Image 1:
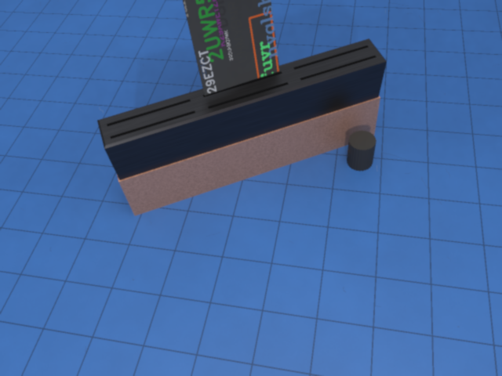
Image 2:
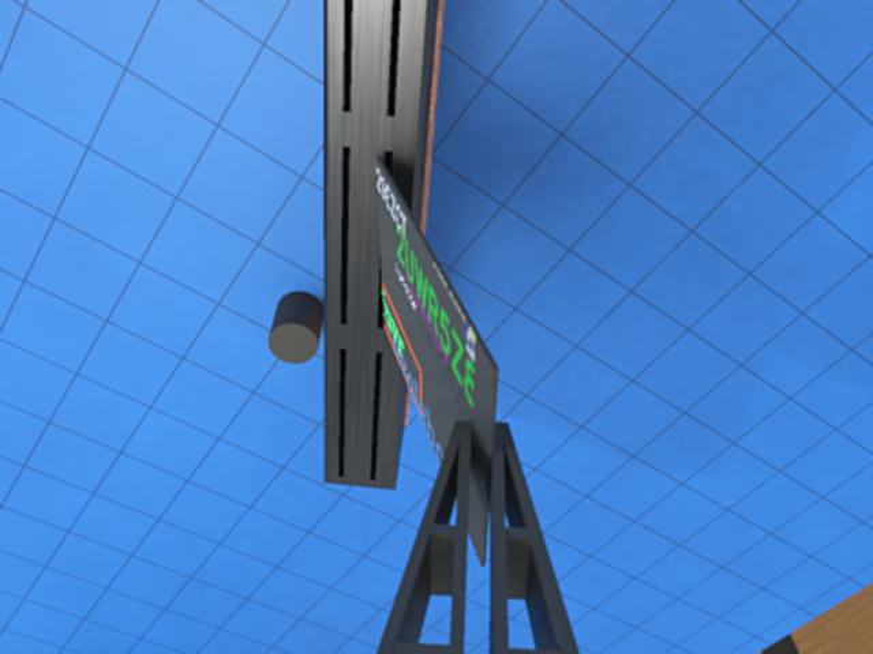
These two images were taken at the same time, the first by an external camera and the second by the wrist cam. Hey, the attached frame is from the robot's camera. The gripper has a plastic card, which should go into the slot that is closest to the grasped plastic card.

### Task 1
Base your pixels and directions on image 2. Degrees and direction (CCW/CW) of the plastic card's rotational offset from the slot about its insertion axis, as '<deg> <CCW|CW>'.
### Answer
5 CCW

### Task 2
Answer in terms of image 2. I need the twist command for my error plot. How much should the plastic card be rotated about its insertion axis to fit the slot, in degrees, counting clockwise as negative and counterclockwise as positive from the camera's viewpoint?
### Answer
-5°

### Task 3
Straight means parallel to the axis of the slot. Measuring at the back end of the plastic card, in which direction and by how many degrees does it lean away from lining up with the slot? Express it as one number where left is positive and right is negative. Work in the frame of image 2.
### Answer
-20°
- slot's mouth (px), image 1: [242, 84]
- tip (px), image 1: [242, 82]
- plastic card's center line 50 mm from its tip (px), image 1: [229, 6]
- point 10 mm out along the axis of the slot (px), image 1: [241, 72]
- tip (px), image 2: [381, 248]
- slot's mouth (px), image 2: [384, 246]
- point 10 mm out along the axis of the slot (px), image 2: [379, 264]
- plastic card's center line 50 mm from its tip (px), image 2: [434, 360]
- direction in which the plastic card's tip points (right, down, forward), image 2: [-0.29, -0.58, 0.76]
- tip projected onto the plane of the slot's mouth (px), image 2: [382, 245]
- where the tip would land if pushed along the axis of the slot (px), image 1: [242, 84]

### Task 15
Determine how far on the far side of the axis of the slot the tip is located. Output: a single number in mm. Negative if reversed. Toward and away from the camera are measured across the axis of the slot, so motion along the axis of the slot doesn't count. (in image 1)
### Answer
-0.5

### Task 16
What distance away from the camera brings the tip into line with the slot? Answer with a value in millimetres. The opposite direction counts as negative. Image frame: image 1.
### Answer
0.5

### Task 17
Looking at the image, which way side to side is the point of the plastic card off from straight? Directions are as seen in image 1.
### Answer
Right
